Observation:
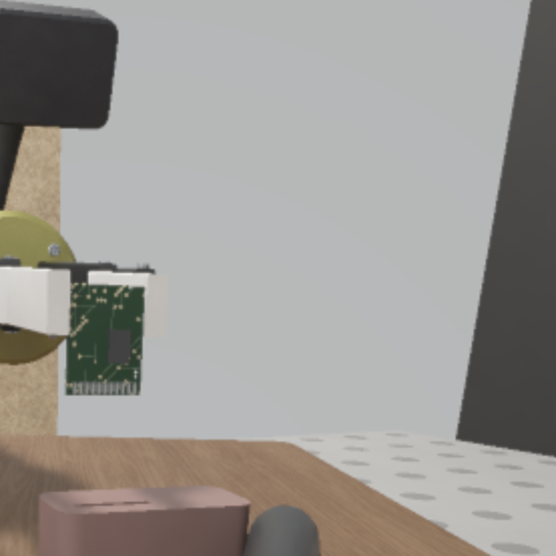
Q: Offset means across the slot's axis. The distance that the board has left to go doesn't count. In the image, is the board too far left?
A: Yes
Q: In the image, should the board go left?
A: No
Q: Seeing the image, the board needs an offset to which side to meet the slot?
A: The right
